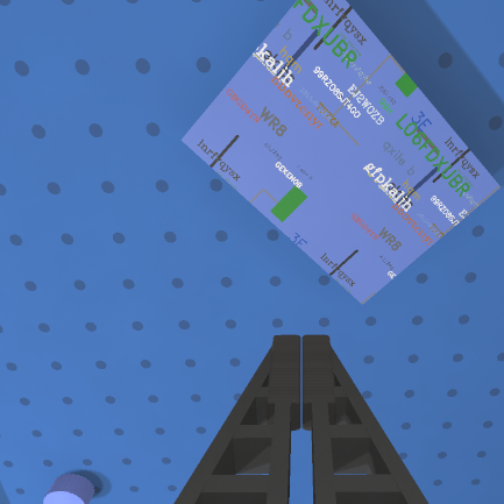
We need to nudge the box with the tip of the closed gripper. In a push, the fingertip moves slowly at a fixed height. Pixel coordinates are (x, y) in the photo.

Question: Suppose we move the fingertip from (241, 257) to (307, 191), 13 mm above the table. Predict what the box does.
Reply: It slides along with almost no turn.
